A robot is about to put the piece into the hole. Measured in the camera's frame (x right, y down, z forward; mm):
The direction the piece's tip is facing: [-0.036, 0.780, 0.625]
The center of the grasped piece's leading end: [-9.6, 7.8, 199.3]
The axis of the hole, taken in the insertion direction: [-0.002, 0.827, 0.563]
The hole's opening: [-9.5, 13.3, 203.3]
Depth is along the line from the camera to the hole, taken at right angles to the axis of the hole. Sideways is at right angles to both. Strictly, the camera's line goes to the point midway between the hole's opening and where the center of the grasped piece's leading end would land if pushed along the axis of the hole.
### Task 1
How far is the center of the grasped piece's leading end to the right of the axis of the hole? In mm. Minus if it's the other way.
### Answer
0
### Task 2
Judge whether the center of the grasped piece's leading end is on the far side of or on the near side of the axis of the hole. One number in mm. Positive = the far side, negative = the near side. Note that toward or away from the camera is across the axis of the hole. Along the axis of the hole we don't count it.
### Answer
0
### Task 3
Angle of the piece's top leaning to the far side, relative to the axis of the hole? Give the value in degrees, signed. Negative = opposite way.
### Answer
-4.6
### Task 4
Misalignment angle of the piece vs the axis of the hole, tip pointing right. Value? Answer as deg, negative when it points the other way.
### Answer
-1.7
